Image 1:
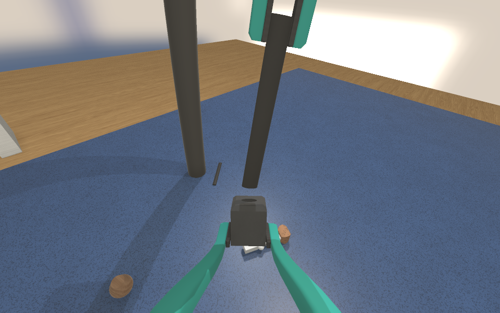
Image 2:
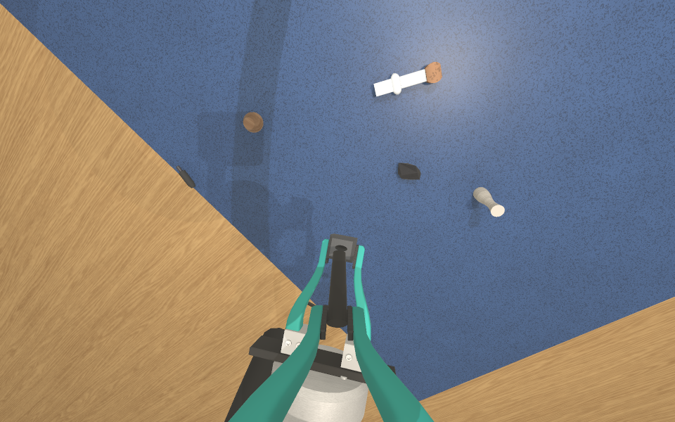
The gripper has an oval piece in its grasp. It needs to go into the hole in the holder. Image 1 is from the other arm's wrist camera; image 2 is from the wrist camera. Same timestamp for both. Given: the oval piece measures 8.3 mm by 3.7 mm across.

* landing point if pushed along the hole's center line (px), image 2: (340, 251)
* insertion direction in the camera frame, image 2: [0.11, 0.05, 0.99]
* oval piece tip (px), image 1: (249, 186)
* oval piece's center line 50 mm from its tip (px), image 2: (338, 290)
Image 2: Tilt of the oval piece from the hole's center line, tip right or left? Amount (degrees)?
left, 5°
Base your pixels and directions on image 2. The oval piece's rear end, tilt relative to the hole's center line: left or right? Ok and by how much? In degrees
right, 5°
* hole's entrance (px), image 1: (249, 200)
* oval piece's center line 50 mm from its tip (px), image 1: (268, 89)
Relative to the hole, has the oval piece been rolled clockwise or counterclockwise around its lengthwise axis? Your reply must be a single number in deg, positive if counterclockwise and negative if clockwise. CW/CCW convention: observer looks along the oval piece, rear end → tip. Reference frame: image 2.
7
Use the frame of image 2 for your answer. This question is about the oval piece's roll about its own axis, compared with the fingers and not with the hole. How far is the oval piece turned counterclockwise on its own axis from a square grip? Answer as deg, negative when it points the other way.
0
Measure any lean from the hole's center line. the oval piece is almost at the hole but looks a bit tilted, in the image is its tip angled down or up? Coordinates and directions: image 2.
its tip is angled up.
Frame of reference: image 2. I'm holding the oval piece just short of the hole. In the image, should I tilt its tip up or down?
Down
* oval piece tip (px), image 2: (339, 252)
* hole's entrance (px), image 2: (341, 248)
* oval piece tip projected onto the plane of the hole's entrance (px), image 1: (249, 202)
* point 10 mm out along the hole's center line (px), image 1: (249, 182)
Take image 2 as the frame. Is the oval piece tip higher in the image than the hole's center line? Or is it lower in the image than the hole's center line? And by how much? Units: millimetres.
lower, 2.4 mm
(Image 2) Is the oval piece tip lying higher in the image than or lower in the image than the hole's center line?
lower
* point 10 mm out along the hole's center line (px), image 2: (339, 249)
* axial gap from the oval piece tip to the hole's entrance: 9.0 mm
